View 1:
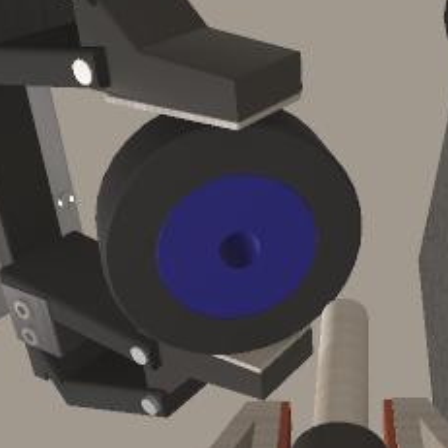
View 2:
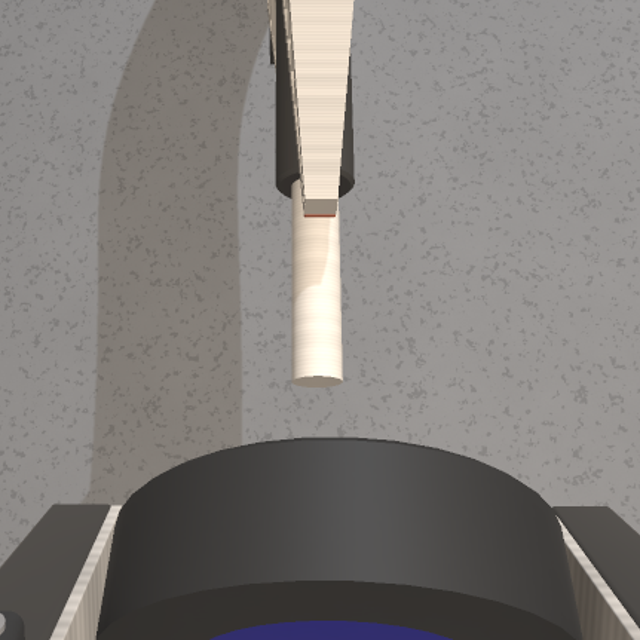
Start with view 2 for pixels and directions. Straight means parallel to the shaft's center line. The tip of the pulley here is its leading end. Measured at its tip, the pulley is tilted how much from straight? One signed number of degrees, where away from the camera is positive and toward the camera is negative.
+21°
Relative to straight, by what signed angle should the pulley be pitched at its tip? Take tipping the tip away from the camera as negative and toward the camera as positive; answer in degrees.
+21°
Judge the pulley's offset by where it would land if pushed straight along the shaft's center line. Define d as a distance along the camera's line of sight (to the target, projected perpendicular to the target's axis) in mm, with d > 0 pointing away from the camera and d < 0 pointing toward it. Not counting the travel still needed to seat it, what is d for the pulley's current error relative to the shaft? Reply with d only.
-20.9
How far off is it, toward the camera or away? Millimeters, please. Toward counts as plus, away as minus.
+20.9 mm
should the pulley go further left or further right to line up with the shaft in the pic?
further left
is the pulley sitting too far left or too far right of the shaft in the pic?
too far right
